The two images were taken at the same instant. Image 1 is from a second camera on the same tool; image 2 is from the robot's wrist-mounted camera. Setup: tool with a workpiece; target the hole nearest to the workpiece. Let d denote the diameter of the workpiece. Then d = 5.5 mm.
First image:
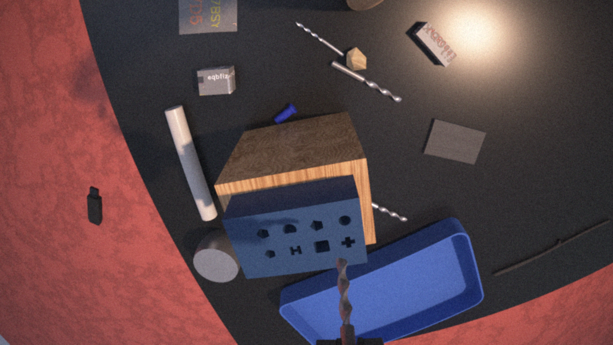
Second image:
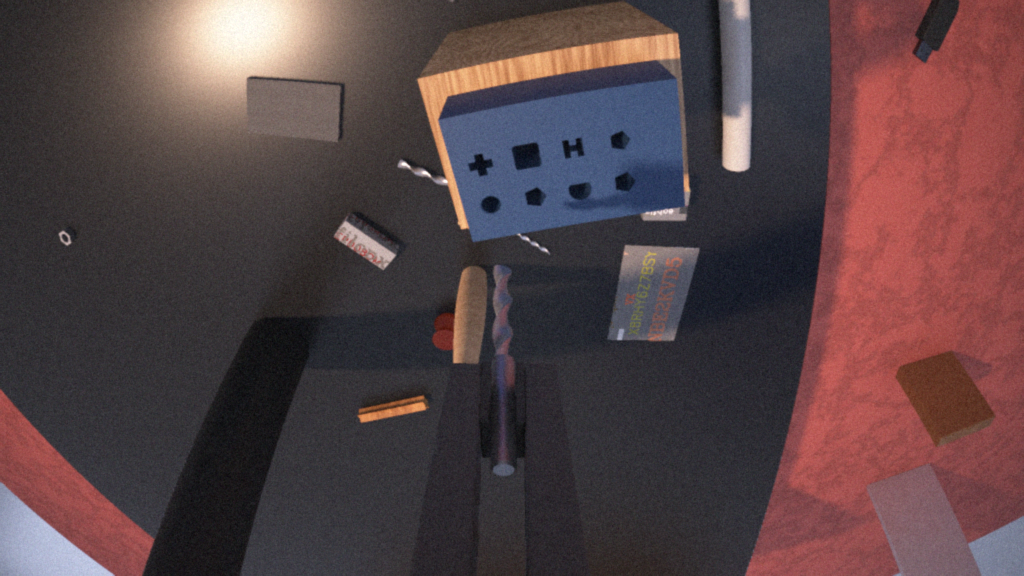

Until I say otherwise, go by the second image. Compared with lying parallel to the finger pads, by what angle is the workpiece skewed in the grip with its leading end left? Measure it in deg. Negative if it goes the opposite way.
+1

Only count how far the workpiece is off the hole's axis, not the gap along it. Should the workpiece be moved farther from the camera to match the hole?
No

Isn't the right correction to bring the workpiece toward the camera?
Yes

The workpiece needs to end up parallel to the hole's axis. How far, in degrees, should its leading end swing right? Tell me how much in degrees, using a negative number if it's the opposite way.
+1

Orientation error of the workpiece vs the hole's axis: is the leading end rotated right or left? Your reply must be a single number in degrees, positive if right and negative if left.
-1
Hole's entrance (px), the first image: [344, 220]
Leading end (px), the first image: [341, 260]
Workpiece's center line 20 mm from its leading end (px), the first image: [344, 291]
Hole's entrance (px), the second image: [491, 205]
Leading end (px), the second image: [502, 269]
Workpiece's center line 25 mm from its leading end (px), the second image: [502, 323]
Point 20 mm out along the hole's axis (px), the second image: [488, 234]
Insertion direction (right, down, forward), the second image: [0.00, -0.60, 0.80]
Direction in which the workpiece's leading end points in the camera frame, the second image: [-0.02, -0.60, 0.80]
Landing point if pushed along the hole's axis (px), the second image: [504, 211]
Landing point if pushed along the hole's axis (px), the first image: [336, 217]

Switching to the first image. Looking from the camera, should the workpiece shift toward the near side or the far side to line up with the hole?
Far side

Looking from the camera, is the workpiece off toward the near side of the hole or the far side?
Near side
